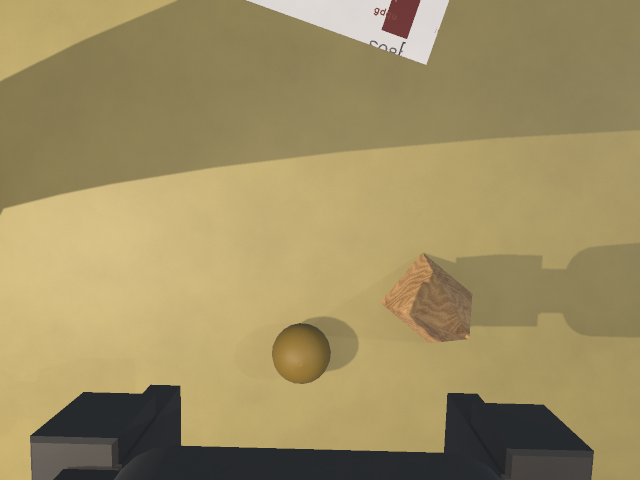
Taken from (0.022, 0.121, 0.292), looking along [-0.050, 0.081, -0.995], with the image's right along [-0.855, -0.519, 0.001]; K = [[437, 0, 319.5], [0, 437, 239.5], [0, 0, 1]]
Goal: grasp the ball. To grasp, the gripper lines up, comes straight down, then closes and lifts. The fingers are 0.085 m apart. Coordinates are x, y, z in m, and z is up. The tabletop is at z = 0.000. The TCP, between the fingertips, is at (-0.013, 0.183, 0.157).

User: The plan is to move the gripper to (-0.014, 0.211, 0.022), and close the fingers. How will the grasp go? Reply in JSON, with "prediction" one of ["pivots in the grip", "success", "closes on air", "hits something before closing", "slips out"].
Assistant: {"prediction": "success"}
